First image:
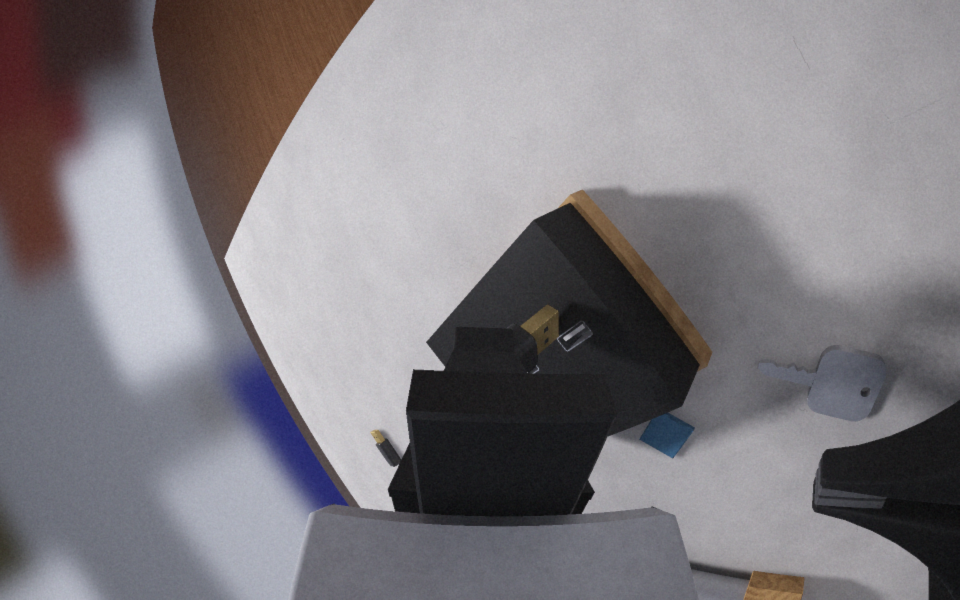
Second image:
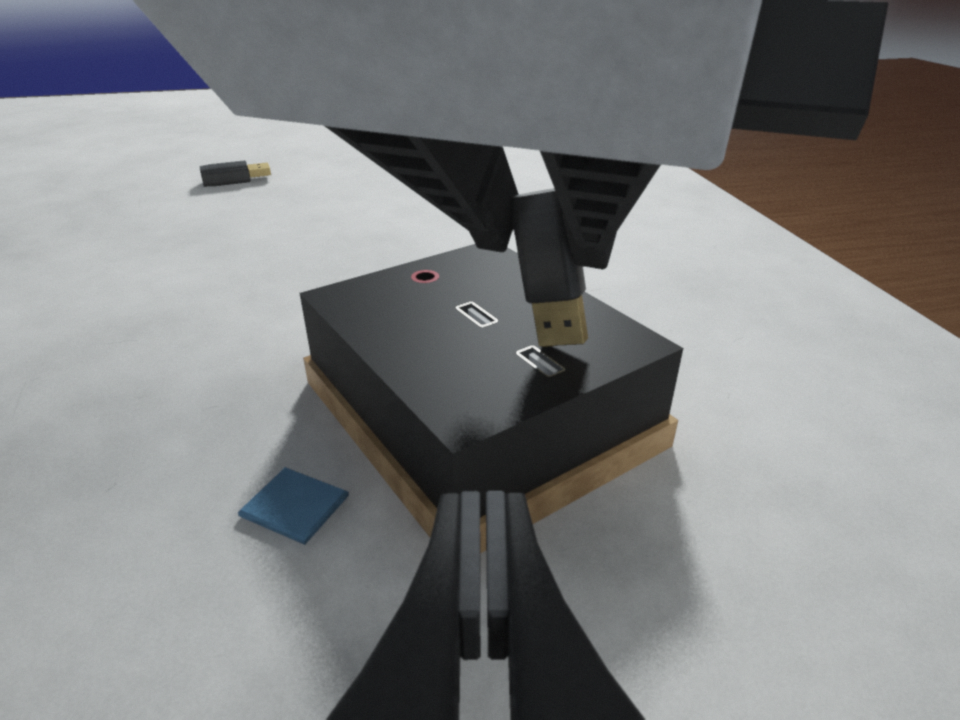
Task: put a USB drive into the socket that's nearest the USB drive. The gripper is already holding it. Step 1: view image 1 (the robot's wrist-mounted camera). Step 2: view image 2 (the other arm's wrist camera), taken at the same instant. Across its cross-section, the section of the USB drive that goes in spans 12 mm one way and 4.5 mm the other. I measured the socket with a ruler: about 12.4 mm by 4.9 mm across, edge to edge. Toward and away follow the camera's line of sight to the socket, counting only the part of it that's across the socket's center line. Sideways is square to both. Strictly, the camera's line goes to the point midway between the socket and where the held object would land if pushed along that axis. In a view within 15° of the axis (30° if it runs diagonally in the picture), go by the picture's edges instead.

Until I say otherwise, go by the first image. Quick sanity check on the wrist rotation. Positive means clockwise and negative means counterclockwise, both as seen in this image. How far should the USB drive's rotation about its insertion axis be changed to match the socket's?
33°
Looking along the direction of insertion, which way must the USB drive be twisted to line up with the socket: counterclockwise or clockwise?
clockwise
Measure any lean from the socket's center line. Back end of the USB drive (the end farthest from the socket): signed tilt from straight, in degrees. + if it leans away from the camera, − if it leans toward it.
20°
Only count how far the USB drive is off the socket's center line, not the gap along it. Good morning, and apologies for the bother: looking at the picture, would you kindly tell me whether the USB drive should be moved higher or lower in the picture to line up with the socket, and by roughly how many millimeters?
Lower, by 7.9 mm
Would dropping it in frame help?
Yes
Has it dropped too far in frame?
No
